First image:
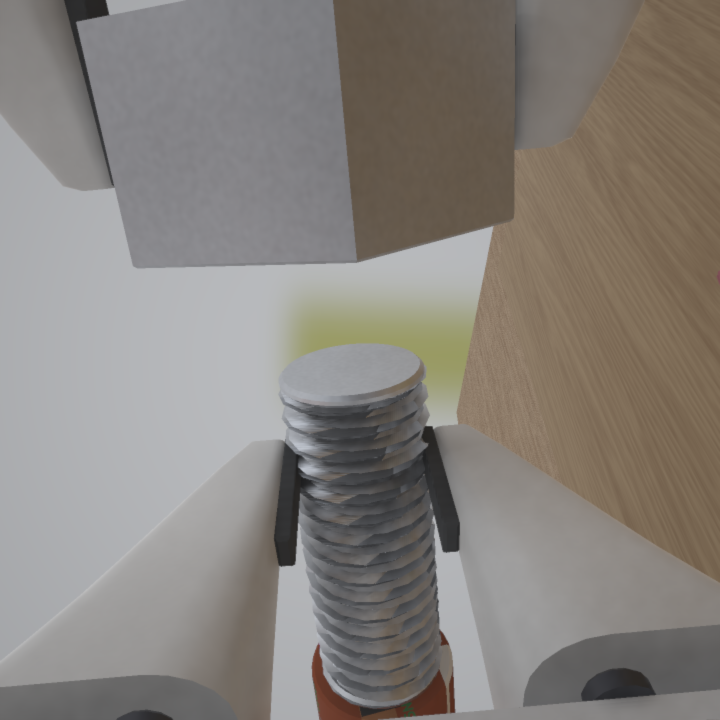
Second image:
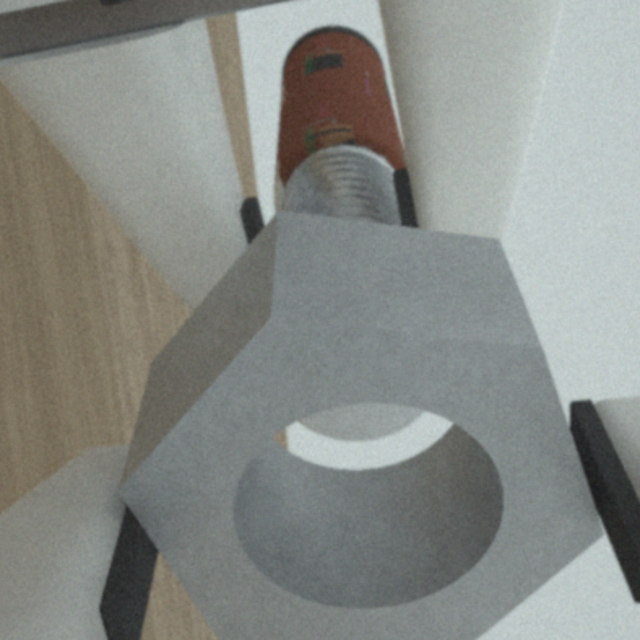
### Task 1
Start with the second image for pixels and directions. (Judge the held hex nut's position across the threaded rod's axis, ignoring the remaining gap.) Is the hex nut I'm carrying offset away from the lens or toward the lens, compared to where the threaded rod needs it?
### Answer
It's offset toward the lens.
